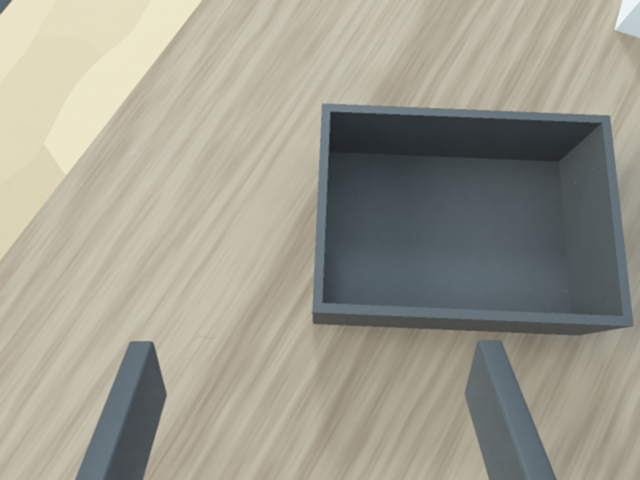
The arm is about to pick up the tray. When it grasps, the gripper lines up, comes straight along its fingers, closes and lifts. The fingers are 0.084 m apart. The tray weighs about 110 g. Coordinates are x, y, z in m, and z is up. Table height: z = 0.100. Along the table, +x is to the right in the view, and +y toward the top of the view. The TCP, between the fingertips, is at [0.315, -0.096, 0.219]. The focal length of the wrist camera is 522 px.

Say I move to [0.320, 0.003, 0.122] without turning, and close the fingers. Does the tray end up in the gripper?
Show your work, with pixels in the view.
Open fingertips: [241, 168] and [409, 168]
Their height above the table: 0.022 m
Way in: clear.
The fingers overlap it by 0.054 m from their tips.
Width at the pads: 0.005 m
Once gripped, the pads press on it head-on.
Weight: about 110 g
Center of mass: [451, 227]
The pads can hold that.
Answer: Yes

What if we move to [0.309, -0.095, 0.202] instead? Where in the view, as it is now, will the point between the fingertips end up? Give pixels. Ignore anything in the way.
[295, 364]

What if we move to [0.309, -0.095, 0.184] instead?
[295, 365]

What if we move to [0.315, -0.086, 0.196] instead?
[316, 336]

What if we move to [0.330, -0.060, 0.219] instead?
[365, 240]

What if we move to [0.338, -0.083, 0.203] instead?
[390, 325]

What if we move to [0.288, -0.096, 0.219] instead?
[214, 367]

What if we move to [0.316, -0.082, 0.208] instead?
[316, 320]

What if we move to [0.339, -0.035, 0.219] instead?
[392, 157]
